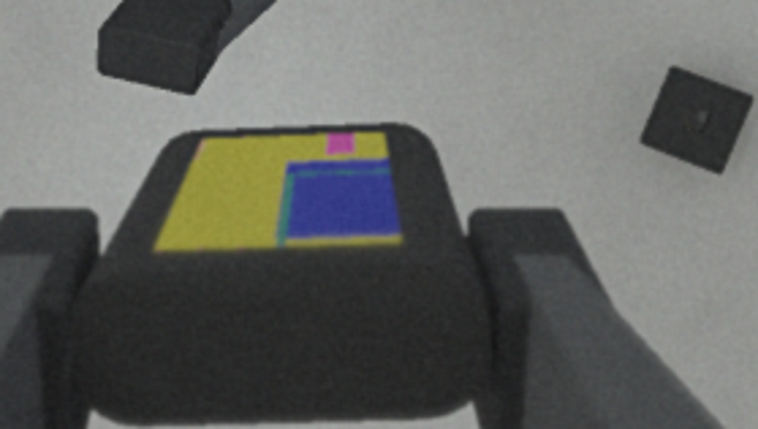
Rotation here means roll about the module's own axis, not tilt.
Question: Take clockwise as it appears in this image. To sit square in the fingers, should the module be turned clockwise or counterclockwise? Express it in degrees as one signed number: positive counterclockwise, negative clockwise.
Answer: -3
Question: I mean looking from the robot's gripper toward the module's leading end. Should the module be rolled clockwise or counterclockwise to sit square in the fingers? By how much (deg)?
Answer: Clockwise, 3 deg
